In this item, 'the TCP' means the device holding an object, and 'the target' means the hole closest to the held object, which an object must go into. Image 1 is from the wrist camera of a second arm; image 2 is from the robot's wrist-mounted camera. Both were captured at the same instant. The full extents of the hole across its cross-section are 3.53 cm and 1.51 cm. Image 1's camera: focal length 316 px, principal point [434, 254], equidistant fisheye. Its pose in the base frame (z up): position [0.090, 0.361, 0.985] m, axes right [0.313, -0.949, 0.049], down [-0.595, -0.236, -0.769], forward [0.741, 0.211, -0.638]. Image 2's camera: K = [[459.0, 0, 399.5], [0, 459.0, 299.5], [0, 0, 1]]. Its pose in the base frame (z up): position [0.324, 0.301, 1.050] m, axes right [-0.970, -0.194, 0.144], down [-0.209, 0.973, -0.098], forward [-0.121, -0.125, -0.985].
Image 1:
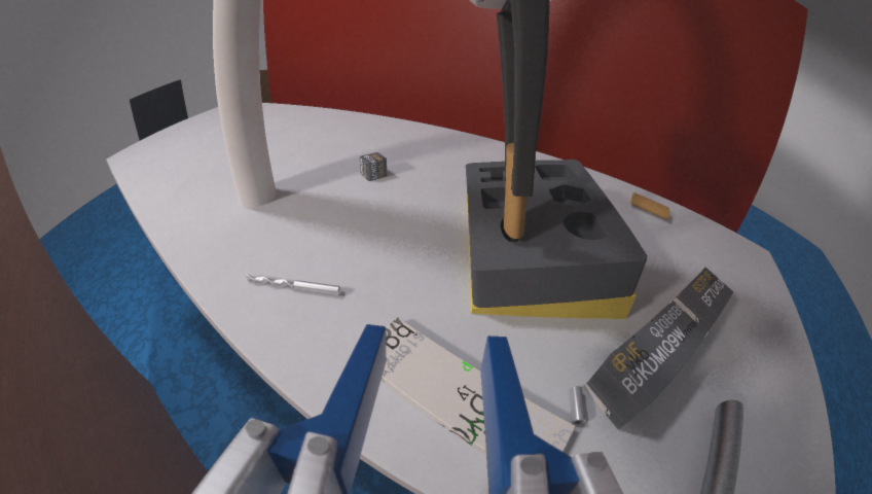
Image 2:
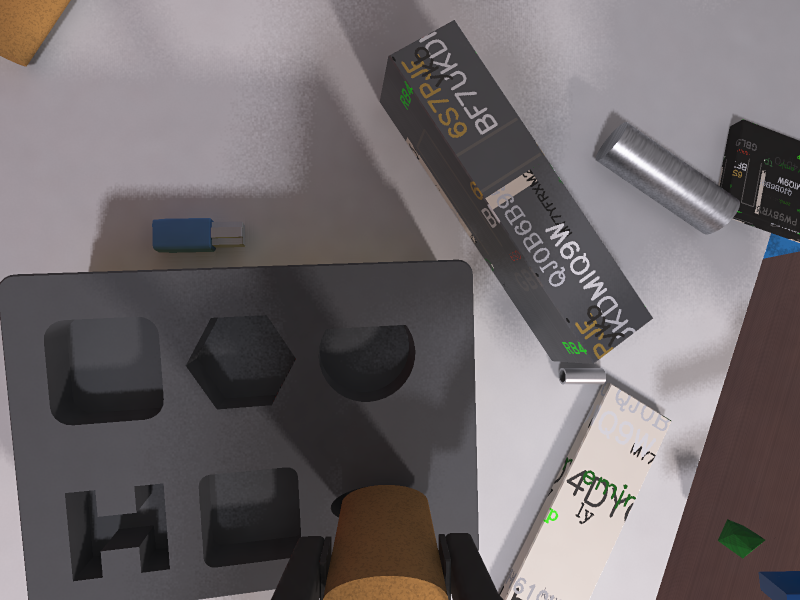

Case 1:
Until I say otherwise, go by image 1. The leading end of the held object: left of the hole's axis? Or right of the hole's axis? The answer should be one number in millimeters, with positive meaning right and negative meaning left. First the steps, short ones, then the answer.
Tip at [513, 227], hole at [510, 228]
Gap along the axis ≈ 4.0 mm
Pushed straight in, it lands at [513, 231]
Its miss has a component of 3.2 px right
Scale that way ≈ 1.31 px/mm
Offset = 3.2 / 1.31 = 2.4 mm
Final answer: 2.4

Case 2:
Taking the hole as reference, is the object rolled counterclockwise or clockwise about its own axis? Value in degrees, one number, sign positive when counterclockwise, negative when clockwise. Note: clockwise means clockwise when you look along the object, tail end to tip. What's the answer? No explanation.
-2

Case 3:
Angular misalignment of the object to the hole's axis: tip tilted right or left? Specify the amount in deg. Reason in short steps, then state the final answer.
Tip at [513, 227]
20 mm back along its center line: [515, 202]
If it were straight, that would be at [514, 203]
The difference has a component of 0.9 px right
At about 1.4 px/mm, that's 0.9 / 1.4 = 0.6 mm
Its tail end leans asin(0.6 / 20) = 2° that way, so its tip points left
Final answer: Left, 2°

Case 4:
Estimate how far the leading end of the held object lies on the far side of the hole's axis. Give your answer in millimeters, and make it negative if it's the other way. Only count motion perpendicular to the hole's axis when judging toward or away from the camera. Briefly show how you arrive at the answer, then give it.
Image 1: tip at [513, 227], hole at [510, 228]
Image 2: tip at [385, 503], hole at [373, 503]
Let g be the gap along the axis, d the offset away from image 1's camera, and s the offset to the right in image 1
s ≈ 2.5 mm
In image 1 it looks 1.0 mm out along the axis: 0.82 g + 0.57 d = 1.0
In image 2 it looks 4.5 mm across the axis (right is positive): -0.96 d + 0.29 s = 4.5
Solving: g = 4.0 mm, d = -3.9 mm
Final answer: -3.9

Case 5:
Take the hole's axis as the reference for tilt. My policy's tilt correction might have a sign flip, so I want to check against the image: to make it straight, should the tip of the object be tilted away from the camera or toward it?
The tip should be tilted away from the camera.

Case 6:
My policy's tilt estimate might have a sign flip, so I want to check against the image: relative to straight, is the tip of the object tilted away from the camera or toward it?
The tip is tilted toward the camera.
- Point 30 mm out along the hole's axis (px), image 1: [511, 193]
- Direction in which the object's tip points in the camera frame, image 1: [0.06, 0.84, 0.54]
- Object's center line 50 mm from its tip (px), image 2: [385, 581]
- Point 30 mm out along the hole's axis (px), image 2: [381, 547]
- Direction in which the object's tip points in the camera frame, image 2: [-0.03, -0.02, 1.00]
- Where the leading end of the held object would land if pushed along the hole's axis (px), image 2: [383, 498]

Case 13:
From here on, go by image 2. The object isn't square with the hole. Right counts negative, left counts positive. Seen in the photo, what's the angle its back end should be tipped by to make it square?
-6°

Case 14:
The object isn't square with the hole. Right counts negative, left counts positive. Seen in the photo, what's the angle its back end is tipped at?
6°
